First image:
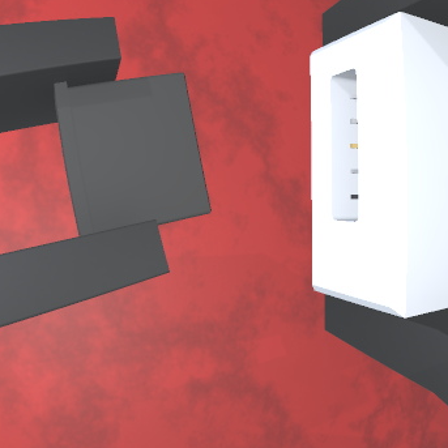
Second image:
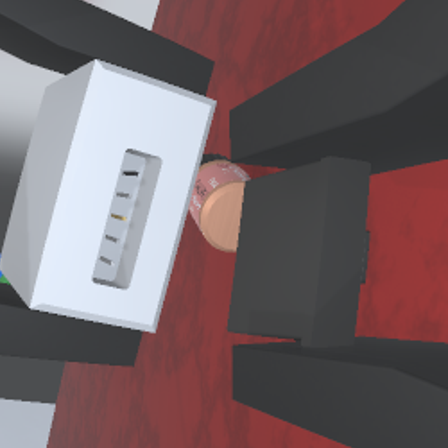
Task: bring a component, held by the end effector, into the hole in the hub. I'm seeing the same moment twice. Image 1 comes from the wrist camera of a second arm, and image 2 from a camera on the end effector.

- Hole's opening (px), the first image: (344,145)
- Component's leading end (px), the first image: (192,144)
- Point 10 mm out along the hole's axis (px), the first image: (291,142)
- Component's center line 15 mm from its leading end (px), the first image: (105,159)
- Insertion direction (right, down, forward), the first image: [0.88, 0.00, 0.48]
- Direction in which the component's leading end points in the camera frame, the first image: [0.86, -0.19, 0.46]
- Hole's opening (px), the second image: (127,219)
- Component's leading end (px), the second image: (253,258)
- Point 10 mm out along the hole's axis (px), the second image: (146,225)
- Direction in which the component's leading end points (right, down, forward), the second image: [-0.44, 0.03, 0.90]
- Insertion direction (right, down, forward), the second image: [-0.39, -0.16, 0.91]
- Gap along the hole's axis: 2.10 cm
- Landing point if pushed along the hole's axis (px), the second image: (197,241)
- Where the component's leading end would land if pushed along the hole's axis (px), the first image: (298,148)

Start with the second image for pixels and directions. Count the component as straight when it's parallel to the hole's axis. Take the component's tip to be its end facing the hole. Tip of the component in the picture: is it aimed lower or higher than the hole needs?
lower

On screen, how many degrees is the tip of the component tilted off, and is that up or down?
11°, down

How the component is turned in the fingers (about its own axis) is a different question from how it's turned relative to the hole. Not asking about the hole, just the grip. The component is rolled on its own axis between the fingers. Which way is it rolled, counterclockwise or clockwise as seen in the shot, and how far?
Clockwise, 9°

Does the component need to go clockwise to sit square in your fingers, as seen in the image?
No

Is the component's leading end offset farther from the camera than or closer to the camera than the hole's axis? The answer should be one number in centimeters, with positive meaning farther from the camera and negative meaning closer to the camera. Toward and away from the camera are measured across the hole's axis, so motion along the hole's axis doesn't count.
1.45

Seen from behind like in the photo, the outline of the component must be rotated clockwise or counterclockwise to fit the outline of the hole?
clockwise

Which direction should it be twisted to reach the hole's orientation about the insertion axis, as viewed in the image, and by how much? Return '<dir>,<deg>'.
clockwise,3

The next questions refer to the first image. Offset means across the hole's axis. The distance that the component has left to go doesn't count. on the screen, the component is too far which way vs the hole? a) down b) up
a

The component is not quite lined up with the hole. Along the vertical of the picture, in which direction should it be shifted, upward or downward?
Upward

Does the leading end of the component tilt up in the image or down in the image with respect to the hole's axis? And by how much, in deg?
11° up
